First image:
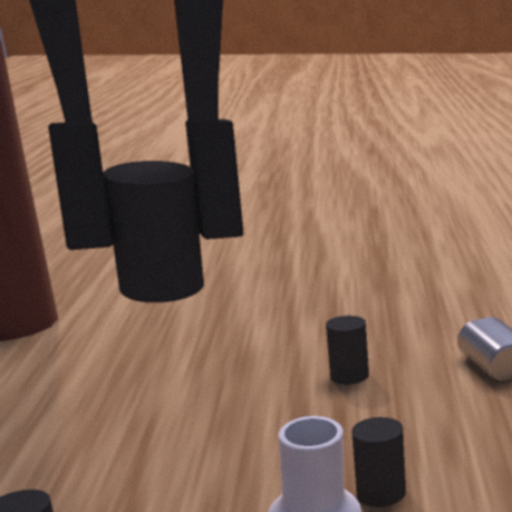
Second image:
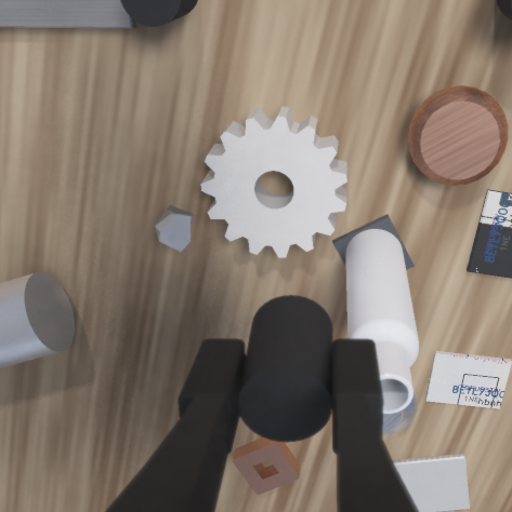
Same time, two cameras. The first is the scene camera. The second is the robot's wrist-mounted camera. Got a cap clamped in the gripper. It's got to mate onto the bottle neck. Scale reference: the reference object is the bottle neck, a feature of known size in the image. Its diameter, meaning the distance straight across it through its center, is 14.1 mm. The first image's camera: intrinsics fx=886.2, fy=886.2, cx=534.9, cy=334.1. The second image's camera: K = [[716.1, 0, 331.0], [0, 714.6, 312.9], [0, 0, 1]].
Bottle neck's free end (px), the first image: (311, 431)
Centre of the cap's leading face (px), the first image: (162, 287)
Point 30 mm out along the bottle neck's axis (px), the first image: (306, 310)
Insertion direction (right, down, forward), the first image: [-0.08, 0.90, 0.43]
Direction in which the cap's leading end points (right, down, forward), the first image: [-0.08, 0.90, 0.43]
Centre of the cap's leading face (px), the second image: (292, 329)
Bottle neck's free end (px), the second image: (388, 394)
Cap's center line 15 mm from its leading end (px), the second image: (288, 367)
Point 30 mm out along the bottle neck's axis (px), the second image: (396, 470)
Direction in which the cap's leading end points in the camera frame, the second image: [0.01, -0.52, 0.85]
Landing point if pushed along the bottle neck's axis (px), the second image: (296, 280)
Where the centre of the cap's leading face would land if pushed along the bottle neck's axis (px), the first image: (172, 374)
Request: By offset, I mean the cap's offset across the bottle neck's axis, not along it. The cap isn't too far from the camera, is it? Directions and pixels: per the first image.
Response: Yes, it is.
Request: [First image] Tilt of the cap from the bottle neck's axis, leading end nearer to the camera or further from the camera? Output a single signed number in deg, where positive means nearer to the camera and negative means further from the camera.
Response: 0
